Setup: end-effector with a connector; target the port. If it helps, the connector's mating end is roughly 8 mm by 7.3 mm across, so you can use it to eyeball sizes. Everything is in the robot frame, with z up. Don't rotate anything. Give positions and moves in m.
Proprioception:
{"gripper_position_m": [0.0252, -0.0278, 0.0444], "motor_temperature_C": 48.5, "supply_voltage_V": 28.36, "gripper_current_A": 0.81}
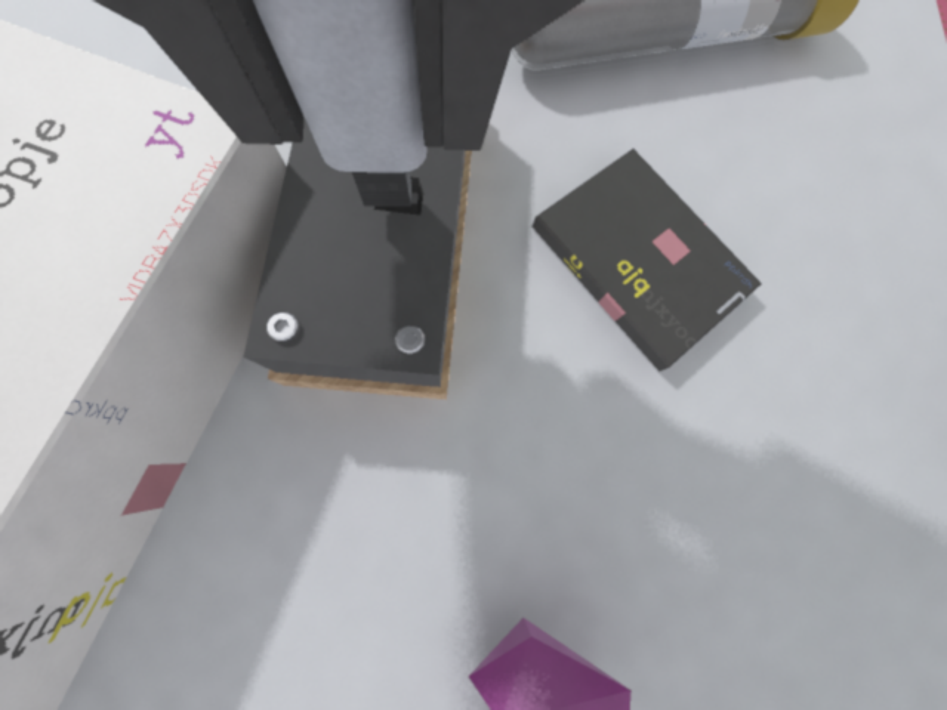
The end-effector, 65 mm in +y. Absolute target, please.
[0.0252, 0.0372, 0.0444]
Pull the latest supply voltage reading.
28.36 V
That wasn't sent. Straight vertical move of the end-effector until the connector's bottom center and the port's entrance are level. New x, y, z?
[0.0252, -0.0278, 0.0400]
